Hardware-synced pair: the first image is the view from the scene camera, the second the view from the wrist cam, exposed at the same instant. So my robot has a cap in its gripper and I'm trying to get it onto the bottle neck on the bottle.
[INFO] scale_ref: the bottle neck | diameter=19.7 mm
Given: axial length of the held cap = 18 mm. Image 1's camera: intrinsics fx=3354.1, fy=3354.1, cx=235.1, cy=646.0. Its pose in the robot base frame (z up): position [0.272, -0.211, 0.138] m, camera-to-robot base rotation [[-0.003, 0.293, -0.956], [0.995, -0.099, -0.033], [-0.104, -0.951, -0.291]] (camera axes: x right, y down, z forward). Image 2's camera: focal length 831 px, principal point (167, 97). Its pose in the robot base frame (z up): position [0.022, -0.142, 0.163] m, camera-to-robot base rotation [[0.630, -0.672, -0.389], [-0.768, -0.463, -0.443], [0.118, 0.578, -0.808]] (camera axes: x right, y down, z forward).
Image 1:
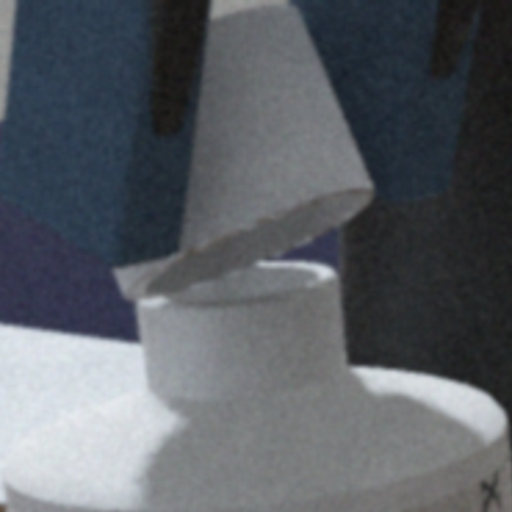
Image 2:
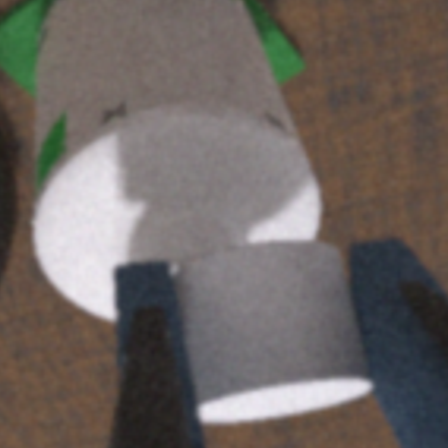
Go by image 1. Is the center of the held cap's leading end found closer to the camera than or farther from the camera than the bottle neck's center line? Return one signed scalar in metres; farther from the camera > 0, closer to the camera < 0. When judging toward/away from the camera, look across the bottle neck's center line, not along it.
-0.015
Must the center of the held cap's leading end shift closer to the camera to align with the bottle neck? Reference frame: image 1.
no
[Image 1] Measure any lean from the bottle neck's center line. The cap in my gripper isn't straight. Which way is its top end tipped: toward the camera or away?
Away from the camera.
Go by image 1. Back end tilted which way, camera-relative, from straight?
Away from the camera.
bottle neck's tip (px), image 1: (236, 283)
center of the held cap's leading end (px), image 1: (250, 247)
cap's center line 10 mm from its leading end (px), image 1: (209, 147)
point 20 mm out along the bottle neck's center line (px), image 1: (214, 76)
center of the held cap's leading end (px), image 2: (253, 269)
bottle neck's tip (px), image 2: (192, 301)
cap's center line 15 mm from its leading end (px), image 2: (274, 376)
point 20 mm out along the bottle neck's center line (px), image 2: (213, 413)
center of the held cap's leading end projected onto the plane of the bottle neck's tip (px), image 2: (245, 239)
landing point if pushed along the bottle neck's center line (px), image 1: (257, 311)
